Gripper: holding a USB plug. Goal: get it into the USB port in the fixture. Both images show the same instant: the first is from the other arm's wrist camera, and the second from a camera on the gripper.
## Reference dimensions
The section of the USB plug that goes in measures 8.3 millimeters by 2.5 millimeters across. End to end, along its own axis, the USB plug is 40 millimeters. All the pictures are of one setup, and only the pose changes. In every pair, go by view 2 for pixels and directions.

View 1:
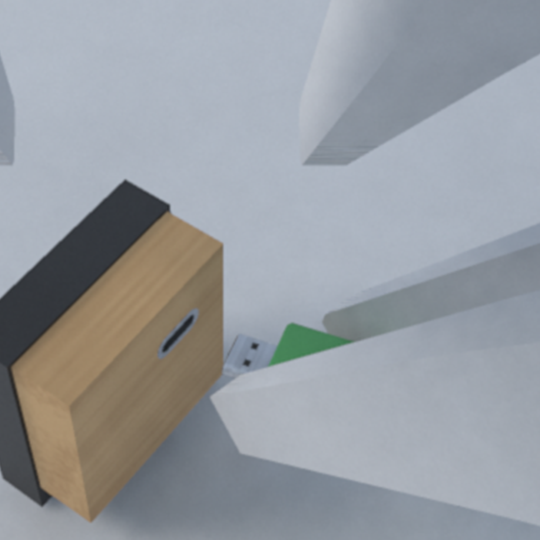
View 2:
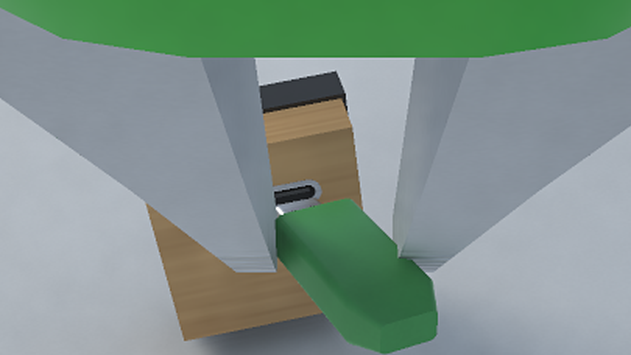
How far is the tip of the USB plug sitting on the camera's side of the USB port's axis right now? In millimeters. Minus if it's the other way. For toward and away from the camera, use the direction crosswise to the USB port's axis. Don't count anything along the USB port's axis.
4
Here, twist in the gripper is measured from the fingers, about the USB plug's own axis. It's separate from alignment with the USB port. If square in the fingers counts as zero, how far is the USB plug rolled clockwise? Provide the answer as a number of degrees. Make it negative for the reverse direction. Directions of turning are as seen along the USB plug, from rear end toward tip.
0
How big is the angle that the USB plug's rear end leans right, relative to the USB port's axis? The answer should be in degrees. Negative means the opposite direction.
16
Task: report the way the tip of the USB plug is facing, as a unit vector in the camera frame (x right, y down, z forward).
[-0.43, -0.57, 0.70]
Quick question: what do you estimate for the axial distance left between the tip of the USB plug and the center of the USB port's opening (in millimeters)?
10 mm

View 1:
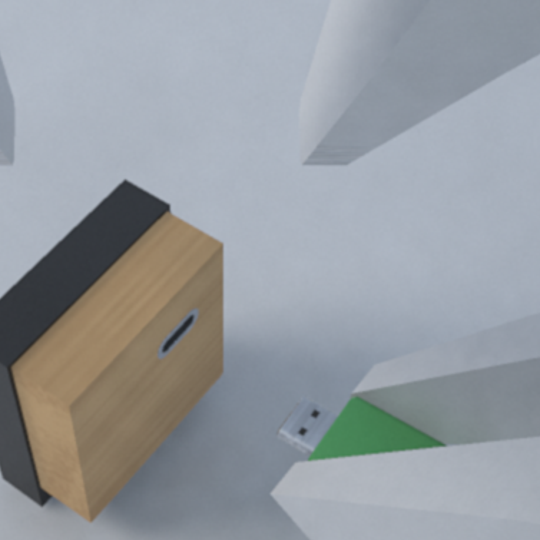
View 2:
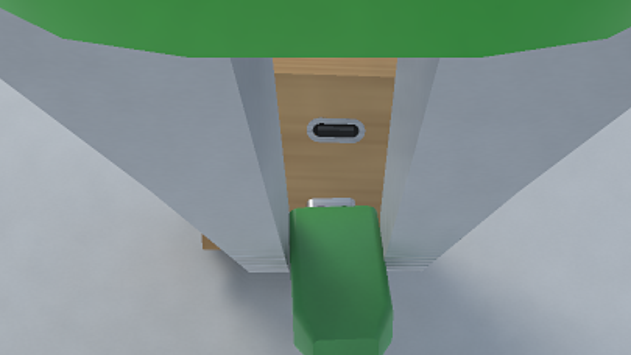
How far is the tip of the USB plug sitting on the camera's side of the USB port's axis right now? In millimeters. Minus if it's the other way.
-1
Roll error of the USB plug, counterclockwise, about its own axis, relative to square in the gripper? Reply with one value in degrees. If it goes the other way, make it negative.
0
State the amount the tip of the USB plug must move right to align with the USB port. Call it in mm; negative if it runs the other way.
1
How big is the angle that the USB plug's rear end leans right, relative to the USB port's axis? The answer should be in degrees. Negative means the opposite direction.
2
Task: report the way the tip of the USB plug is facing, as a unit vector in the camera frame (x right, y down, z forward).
[-0.06, -0.66, 0.75]
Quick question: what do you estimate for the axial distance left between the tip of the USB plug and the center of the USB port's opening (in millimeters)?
23 mm
